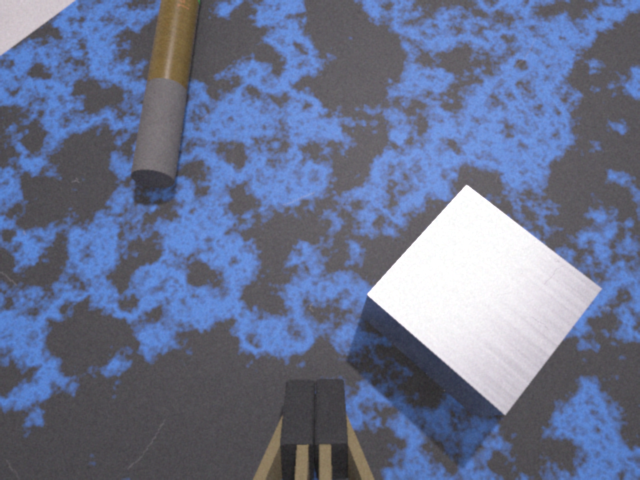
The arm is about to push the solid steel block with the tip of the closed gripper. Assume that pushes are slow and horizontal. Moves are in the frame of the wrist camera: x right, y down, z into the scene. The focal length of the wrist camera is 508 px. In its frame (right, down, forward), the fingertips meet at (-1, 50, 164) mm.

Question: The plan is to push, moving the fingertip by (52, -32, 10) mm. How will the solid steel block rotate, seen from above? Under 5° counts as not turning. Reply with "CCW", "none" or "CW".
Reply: CW
